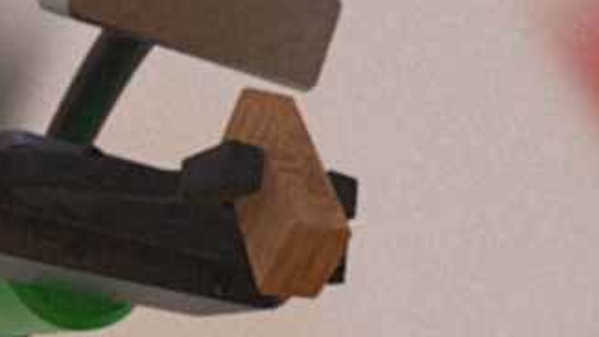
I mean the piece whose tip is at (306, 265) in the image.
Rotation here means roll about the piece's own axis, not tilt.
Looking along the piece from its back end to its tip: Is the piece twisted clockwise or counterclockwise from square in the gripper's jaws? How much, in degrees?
Clockwise, 10 degrees
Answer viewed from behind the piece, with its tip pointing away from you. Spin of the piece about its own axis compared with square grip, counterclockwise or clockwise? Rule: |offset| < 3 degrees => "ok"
Clockwise
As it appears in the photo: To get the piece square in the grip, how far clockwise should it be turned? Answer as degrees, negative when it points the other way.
10
